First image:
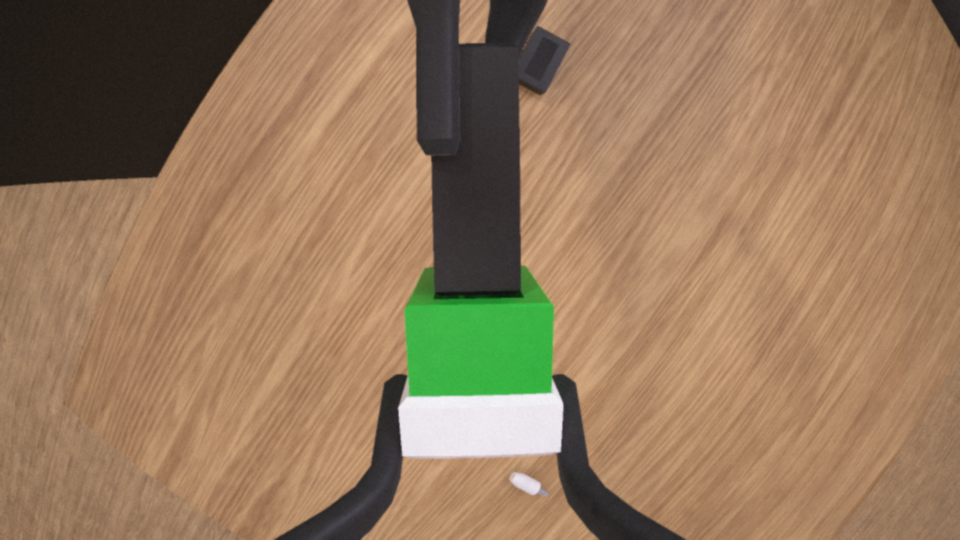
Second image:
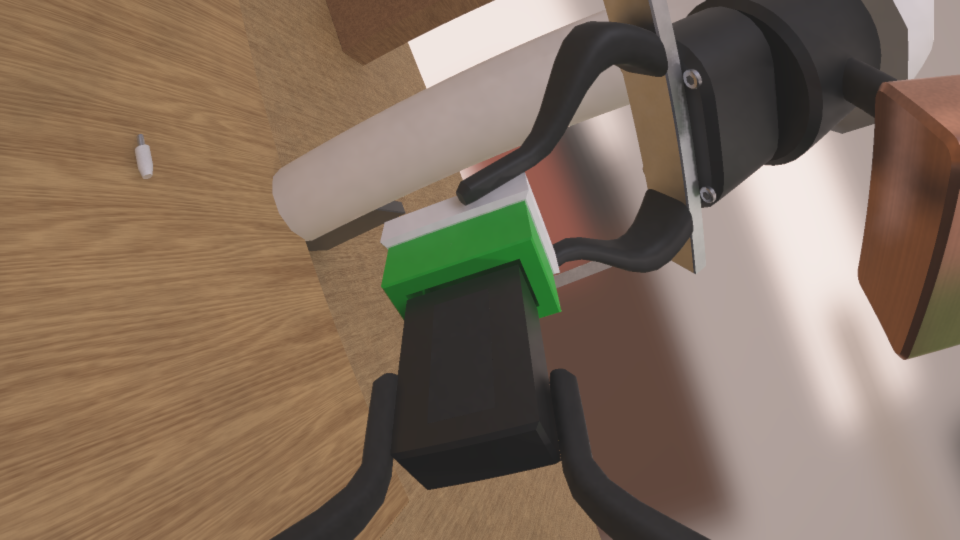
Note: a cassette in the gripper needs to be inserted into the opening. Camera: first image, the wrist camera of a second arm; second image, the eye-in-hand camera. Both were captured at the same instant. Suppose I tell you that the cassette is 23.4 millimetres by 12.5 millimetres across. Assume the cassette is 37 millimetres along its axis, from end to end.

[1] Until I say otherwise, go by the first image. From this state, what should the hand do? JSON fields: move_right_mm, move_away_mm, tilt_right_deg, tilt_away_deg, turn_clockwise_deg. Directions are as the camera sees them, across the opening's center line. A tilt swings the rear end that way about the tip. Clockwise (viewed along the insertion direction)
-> {"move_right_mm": 0.1, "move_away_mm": -0.2, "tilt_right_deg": 0, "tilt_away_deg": 0, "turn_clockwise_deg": 0}

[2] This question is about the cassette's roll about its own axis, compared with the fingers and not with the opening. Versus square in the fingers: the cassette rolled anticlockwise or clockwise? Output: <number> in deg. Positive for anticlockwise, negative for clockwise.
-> 21
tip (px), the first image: (476, 280)
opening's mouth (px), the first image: (477, 281)
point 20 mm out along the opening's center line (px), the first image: (475, 161)
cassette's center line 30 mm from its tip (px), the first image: (473, 100)
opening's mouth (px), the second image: (473, 301)
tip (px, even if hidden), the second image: (472, 302)
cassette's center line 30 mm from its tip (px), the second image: (475, 427)
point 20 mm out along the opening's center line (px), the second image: (475, 377)
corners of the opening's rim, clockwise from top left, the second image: (405, 295), (519, 258), (539, 306), (433, 338)
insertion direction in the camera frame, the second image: [-0.03, -0.62, 0.79]
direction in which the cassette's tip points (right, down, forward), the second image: [-0.03, -0.62, 0.79]
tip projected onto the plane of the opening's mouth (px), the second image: (472, 301)
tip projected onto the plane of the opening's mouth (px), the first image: (476, 281)
